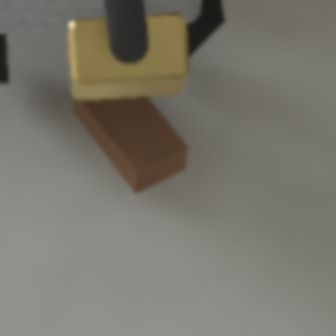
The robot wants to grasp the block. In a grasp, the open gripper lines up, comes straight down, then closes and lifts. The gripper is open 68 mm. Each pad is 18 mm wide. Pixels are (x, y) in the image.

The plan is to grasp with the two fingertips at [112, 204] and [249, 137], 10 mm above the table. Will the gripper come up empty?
No
